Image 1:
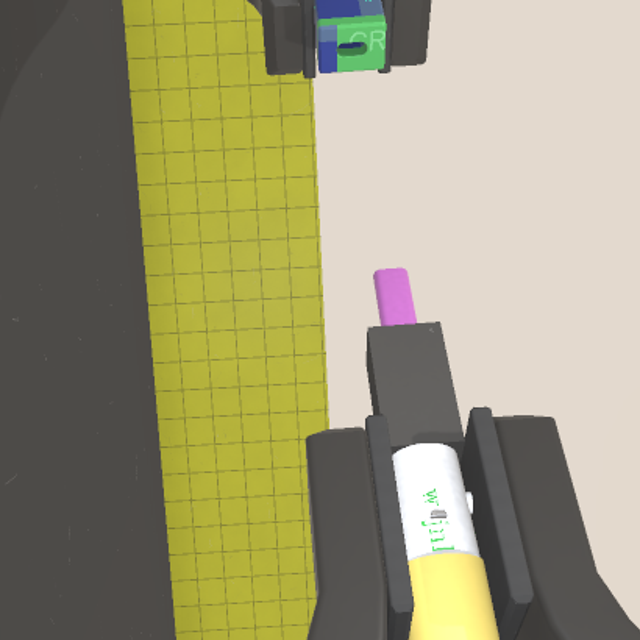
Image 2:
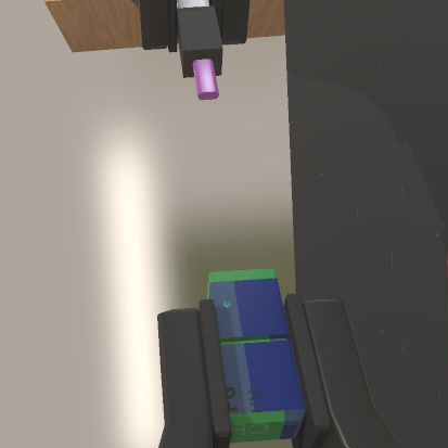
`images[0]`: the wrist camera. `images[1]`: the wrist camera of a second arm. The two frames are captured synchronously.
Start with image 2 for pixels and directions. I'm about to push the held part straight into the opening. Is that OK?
Yes. It's lined up and straight, so guide it straight in.
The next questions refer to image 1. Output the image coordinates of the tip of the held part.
(390,273)
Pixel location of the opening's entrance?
(352,49)
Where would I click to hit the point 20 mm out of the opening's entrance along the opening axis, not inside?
(366,135)
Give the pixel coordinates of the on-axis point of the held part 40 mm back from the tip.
(443,580)
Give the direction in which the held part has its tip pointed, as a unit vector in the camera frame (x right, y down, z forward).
[-0.07, -0.83, 0.56]
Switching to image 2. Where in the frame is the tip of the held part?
(208,96)
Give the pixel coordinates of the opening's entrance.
(240,284)
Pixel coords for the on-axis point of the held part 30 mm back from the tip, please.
(194,12)
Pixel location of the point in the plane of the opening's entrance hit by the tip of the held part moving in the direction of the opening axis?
(240,284)
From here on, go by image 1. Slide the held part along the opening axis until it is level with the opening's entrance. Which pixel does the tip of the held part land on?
(351,49)
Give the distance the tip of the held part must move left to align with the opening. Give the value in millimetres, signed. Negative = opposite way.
0.0
